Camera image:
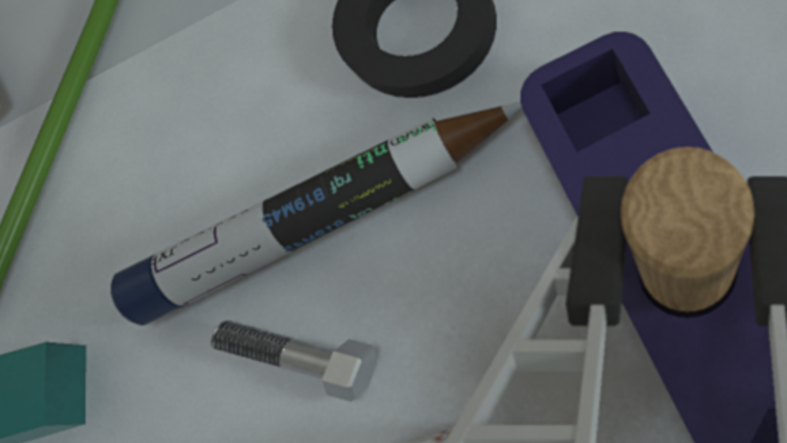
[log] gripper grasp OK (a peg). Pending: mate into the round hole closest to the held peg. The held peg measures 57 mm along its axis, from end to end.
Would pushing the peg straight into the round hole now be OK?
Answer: Yes. It's lined up and straight, so guide it straight in.
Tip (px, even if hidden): (687, 262)
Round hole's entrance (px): (687, 264)
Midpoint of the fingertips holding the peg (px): (687, 187)
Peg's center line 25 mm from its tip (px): (687, 243)
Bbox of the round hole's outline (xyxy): [636, 214, 738, 317]
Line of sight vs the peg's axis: 9°
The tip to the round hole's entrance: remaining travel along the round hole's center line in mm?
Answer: Can't tell exactly when looking along the axis: probably 1 to 22 mm. A look from the side would help.
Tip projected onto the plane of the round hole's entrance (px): (687, 265)
